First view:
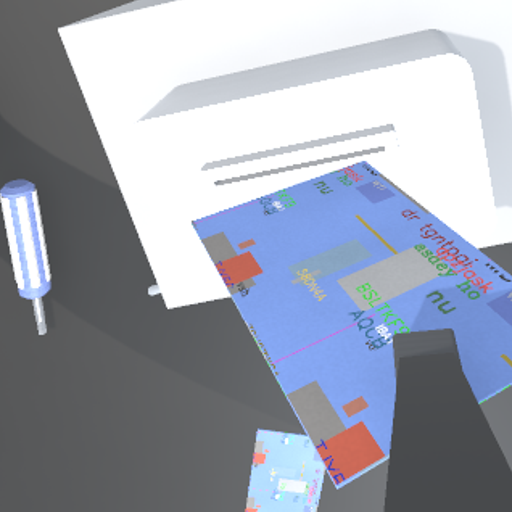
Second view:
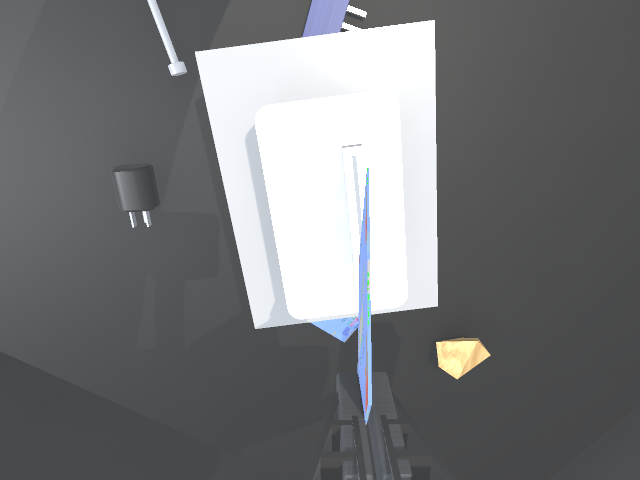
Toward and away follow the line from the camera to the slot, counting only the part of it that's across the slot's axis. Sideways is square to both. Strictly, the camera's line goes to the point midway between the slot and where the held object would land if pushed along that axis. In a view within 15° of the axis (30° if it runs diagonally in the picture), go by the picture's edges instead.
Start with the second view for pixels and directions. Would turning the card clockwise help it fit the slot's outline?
No.
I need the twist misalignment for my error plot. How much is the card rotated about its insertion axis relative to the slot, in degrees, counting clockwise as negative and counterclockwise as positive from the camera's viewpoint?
-6°
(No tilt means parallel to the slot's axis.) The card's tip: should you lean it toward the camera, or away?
away
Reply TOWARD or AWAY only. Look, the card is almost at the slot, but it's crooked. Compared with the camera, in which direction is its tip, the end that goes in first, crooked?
TOWARD
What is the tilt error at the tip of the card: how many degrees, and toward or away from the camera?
24° toward the camera
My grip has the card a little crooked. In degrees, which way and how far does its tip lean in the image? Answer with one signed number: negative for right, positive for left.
-18°
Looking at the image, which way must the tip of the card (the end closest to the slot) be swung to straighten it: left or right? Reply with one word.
left
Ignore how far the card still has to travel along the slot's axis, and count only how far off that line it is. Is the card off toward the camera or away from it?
toward
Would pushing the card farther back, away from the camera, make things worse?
No
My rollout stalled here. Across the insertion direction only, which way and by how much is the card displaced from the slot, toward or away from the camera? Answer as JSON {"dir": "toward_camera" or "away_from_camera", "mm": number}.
{"dir": "toward_camera", "mm": 2.9}
